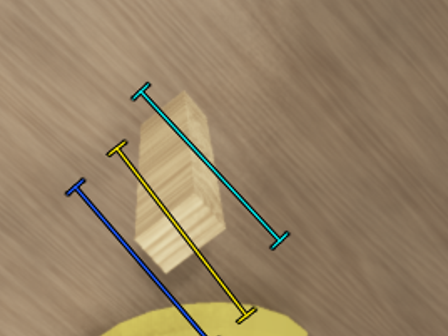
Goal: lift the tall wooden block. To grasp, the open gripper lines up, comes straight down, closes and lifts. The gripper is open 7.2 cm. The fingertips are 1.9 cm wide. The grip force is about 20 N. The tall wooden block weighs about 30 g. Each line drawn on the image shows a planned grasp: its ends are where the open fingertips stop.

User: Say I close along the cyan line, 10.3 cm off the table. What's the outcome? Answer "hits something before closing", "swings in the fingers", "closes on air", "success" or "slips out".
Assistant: success
